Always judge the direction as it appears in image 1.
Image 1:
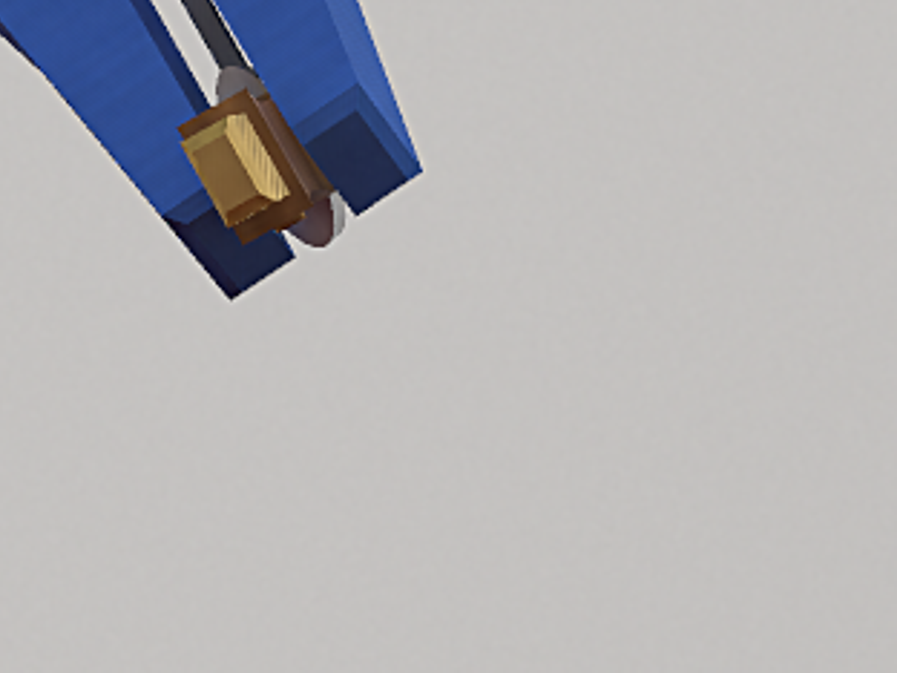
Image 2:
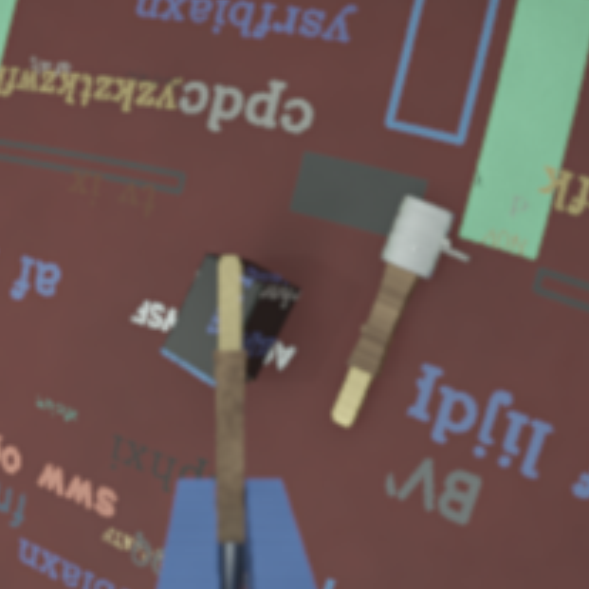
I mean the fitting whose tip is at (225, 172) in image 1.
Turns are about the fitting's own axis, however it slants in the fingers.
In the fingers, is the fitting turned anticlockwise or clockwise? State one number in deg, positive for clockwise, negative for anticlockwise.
+5
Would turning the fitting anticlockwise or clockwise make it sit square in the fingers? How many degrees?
5 degrees anticlockwise
